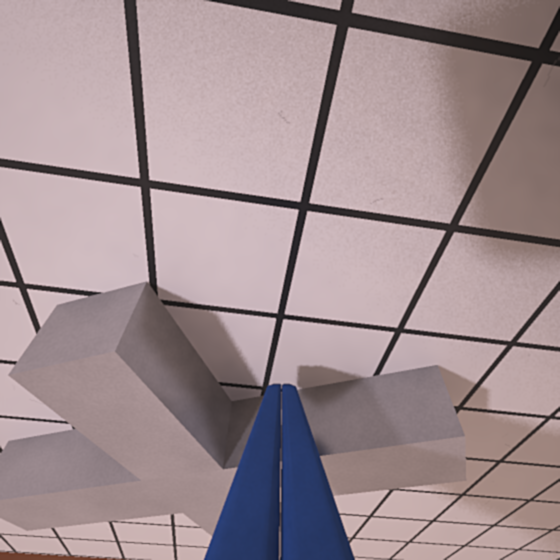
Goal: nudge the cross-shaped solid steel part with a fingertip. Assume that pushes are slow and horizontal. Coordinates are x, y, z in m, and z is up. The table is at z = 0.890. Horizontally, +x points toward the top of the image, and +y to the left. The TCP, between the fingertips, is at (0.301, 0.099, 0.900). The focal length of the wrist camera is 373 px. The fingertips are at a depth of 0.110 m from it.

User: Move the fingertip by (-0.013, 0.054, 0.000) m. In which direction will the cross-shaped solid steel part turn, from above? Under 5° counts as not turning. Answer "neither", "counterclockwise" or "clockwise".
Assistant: counterclockwise
